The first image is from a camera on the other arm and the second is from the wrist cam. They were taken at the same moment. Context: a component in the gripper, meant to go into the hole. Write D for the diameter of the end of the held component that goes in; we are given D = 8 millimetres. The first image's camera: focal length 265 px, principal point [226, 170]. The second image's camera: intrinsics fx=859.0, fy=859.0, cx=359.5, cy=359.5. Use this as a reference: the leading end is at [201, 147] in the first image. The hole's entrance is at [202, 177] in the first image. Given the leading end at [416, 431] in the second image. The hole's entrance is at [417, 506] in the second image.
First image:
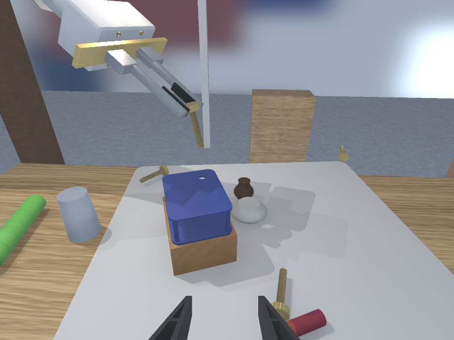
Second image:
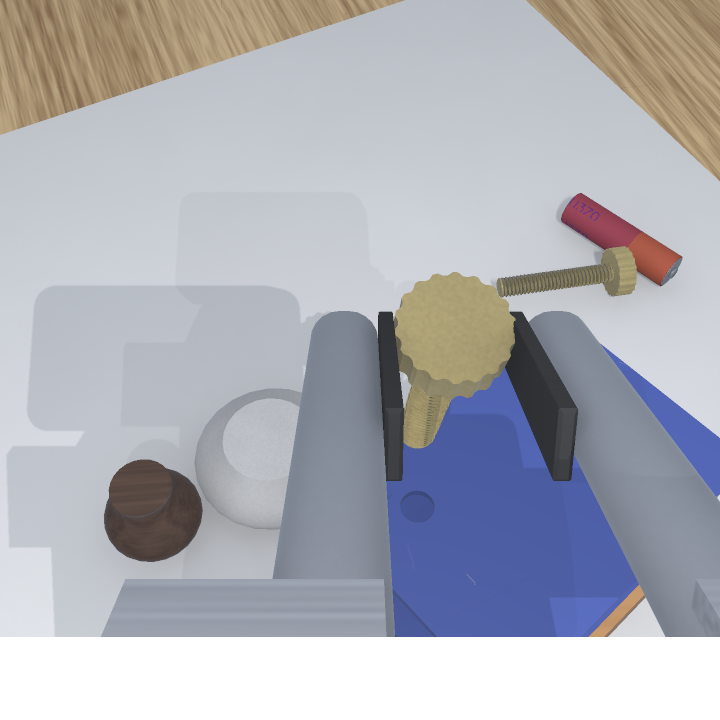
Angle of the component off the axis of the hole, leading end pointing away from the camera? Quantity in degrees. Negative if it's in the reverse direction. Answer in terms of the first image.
-3
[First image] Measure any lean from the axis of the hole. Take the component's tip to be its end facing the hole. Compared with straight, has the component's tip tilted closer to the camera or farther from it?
Closer to the camera.
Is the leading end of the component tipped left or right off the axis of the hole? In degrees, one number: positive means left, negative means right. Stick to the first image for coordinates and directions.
-11
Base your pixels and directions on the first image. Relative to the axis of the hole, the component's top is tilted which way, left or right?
left
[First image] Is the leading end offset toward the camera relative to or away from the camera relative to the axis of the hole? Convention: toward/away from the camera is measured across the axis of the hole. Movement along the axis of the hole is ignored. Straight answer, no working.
away
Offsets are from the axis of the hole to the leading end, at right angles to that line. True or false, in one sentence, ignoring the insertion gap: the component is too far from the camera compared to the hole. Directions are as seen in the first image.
True, it is too far from the camera.
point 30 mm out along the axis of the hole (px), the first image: [201, 155]
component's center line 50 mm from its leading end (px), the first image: [190, 105]
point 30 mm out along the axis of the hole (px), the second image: [425, 451]
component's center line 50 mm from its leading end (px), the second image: [453, 332]
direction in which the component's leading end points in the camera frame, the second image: [-0.06, 0.39, 0.92]
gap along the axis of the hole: 40.4 mm
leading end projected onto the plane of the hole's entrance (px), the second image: [407, 509]
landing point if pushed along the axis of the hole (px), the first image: [202, 176]
